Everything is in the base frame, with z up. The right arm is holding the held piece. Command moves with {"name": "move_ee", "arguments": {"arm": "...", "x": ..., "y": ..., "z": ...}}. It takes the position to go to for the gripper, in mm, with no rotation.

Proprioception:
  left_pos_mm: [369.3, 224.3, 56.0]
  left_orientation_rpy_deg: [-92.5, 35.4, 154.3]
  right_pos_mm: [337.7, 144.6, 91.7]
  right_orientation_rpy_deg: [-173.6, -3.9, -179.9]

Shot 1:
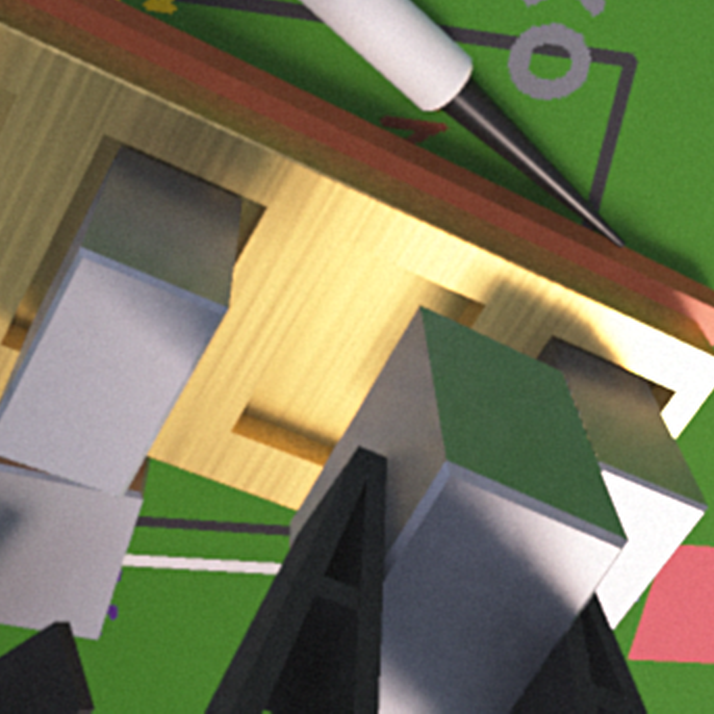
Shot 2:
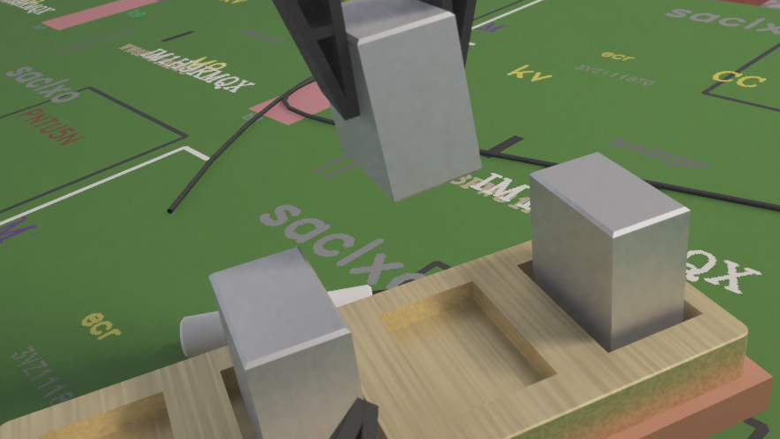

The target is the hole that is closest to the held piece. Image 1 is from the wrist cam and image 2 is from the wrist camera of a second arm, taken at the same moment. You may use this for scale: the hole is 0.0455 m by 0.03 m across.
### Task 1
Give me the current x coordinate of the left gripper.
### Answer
369.3
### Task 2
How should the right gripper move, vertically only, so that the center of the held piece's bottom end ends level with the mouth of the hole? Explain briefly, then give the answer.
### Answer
Now at [337.7, 144.6, 91.7]
Move by [0.0, 0.0, -45.7]
x: 337.7 + 0.0 = 337.7
y: 144.6 + 0.0 = 144.6
z: 91.7 - 45.7 = 46.0
Answer: {"name": "move_ee", "arguments": {"arm": "right", "x": 337.7, "y": 144.6, "z": 46.0}}
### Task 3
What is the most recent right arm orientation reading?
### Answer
[-173.6, -3.9, -179.9]
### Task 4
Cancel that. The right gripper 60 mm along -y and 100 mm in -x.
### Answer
{"name": "move_ee", "arguments": {"arm": "right", "x": 237.7, "y": 84.6, "z": 91.7}}
